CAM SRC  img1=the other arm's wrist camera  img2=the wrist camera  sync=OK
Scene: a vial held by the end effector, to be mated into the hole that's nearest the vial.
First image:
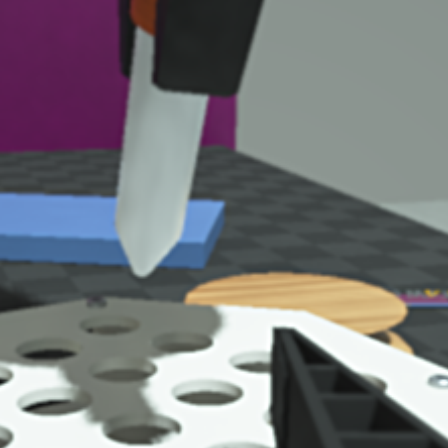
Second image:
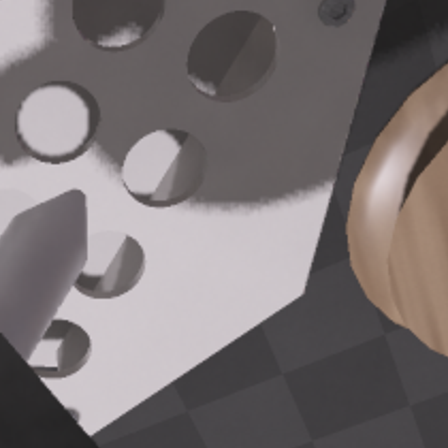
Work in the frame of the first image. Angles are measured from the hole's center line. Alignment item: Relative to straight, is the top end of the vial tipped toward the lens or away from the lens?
The top end is tipped 28.6° toward the lens.

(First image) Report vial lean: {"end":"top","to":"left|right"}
{"end":"top","to":"right"}

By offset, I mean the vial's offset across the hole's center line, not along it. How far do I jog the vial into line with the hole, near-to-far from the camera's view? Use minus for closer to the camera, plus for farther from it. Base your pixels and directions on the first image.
-1 mm

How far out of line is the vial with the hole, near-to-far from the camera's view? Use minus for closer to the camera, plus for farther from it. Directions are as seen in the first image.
+1 mm

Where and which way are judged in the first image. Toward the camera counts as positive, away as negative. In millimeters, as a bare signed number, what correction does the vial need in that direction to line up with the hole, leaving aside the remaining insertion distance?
1

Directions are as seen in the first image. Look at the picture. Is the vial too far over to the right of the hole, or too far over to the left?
right

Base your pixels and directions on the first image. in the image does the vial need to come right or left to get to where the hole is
left
